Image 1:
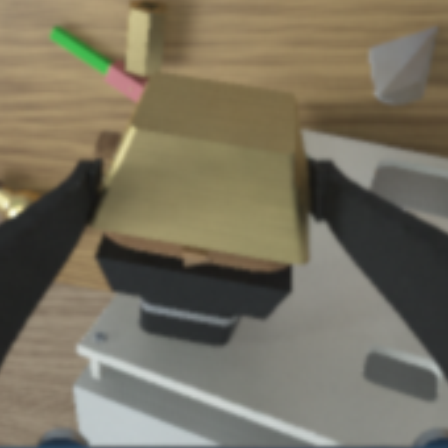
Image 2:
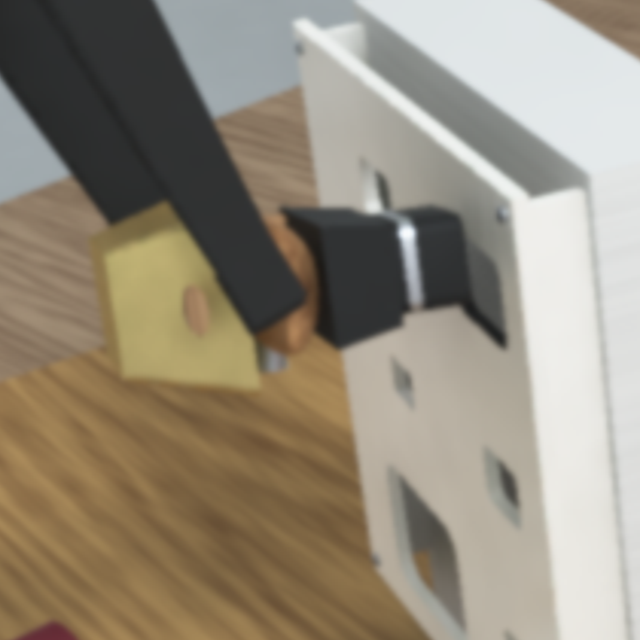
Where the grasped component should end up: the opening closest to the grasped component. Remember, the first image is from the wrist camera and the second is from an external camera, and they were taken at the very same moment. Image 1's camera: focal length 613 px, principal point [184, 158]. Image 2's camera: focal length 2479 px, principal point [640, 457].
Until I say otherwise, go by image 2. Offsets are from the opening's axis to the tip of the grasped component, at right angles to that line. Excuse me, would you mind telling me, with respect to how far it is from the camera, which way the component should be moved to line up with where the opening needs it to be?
Farther from the camera
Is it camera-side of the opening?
Yes.
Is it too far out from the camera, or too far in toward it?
Too far in toward the camera, 3.7 mm.
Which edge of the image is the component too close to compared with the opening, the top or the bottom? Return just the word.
top
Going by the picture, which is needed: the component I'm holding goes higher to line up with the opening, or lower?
lower
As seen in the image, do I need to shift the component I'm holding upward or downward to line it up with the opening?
downward
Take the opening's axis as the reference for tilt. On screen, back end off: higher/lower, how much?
Higher, 6°
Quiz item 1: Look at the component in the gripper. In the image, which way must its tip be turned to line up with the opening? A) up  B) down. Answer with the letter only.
A
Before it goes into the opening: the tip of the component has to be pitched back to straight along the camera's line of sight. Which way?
Away from the lens
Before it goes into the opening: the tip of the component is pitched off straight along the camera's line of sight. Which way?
Toward the lens
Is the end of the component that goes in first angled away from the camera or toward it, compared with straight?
toward
